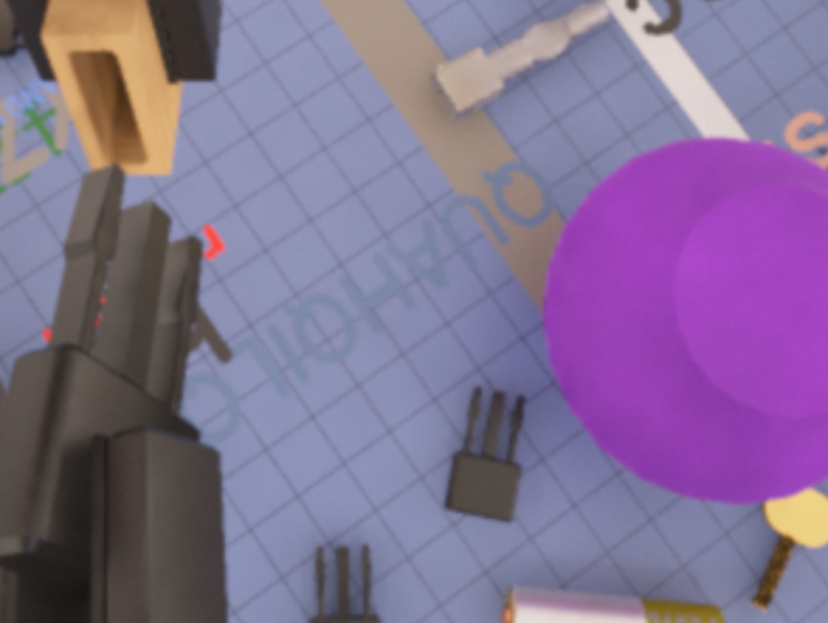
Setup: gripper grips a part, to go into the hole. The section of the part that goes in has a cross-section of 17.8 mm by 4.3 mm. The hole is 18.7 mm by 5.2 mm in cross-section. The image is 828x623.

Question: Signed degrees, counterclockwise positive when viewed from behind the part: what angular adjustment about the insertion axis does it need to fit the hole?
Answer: -25

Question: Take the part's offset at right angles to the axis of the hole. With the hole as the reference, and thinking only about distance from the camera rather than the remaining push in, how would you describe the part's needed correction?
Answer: Closer to the camera

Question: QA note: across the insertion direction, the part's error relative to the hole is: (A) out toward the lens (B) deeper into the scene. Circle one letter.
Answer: B

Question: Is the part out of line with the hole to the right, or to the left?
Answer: right

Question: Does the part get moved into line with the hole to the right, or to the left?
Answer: left

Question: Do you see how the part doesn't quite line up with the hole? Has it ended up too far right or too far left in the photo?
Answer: It's ended up too far right.

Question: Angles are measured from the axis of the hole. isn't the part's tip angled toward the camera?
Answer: yes
